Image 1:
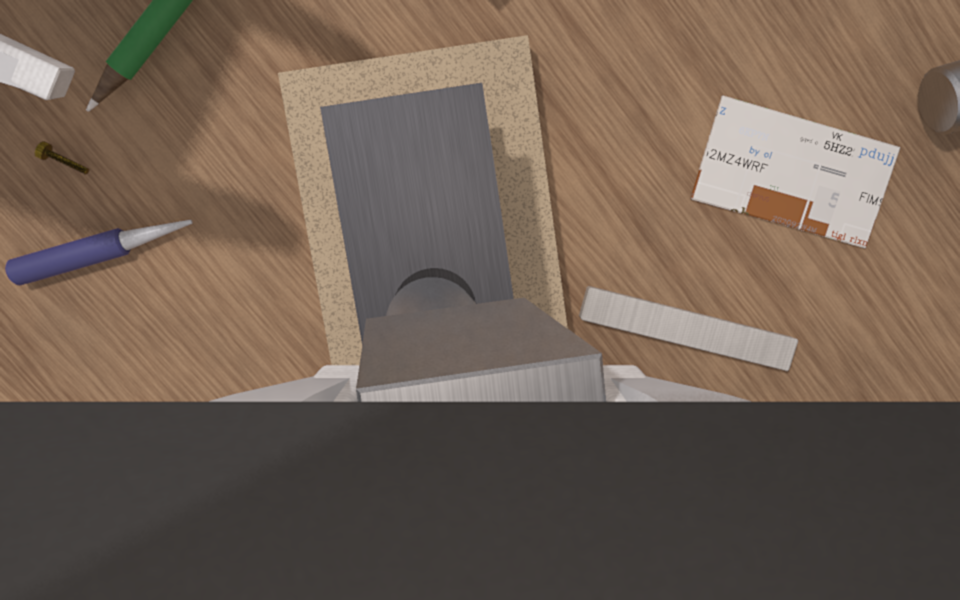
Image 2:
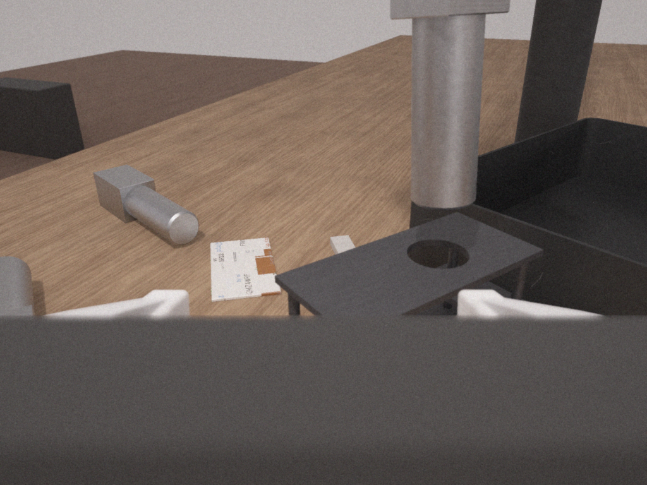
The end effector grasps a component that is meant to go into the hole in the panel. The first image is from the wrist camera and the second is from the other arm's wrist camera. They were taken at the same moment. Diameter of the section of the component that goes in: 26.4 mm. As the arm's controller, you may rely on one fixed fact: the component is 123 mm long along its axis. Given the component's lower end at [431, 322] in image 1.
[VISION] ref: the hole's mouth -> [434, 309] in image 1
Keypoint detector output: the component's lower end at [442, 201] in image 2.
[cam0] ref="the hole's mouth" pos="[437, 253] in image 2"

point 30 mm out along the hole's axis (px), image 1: [431, 326]
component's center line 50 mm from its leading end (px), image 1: [446, 360]
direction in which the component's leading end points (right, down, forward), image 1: [-0.13, -0.14, 0.98]
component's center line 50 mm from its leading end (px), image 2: [446, 76]
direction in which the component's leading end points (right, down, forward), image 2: [0.05, 0.92, 0.38]
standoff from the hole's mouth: 2.49 cm
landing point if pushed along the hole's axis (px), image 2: [437, 253]
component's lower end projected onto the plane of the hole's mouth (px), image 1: [434, 309]
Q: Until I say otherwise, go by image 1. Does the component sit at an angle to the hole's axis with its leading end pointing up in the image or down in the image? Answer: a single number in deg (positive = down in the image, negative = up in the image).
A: 0
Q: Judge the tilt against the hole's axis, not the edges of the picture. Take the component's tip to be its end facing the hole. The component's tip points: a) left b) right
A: a
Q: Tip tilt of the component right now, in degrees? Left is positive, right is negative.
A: +6°
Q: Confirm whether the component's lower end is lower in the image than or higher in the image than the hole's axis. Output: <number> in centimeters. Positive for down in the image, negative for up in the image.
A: -0.03
